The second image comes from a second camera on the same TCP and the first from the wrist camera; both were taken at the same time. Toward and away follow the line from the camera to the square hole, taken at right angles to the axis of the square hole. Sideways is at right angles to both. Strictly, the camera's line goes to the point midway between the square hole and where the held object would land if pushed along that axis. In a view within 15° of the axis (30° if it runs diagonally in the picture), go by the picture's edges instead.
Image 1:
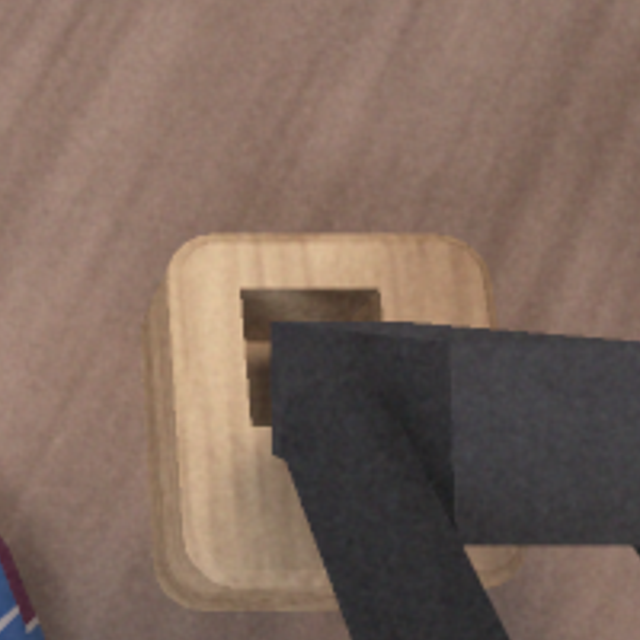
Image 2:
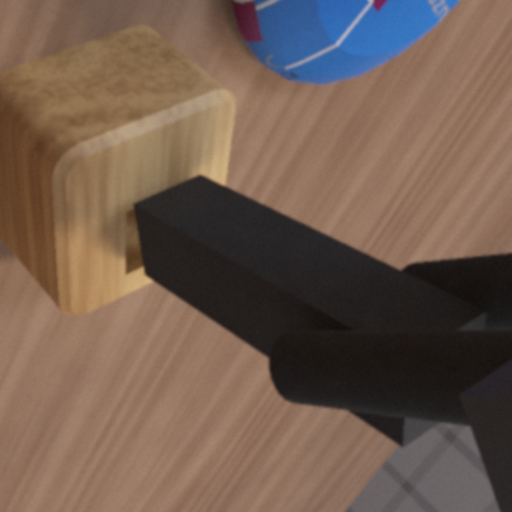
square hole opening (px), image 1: (316, 356)
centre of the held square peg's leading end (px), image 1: (337, 387)
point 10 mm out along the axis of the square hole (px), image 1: (334, 337)
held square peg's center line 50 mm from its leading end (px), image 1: (468, 421)
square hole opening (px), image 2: (161, 228)
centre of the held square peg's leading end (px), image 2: (172, 225)
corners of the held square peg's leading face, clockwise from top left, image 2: (133, 203), (200, 174), (208, 244), (144, 275)
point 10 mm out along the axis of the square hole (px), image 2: (188, 255)
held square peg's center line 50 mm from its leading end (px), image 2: (343, 322)
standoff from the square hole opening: 4.9 mm
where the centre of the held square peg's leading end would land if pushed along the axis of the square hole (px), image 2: (158, 211)
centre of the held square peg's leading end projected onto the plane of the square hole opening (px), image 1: (328, 396)
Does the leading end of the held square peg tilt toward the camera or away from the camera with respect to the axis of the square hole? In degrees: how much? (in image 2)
away, 14°
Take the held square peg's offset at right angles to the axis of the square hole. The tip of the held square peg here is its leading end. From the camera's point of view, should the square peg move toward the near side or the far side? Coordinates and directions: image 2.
Toward the far side.
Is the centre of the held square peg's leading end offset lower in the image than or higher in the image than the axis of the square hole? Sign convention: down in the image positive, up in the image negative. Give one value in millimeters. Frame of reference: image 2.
-2.1
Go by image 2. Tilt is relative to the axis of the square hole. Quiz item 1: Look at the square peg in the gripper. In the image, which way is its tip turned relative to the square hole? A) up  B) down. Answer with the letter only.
B
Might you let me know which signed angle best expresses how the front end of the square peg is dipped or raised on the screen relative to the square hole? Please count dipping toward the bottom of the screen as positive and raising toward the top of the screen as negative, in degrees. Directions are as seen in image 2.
+10°
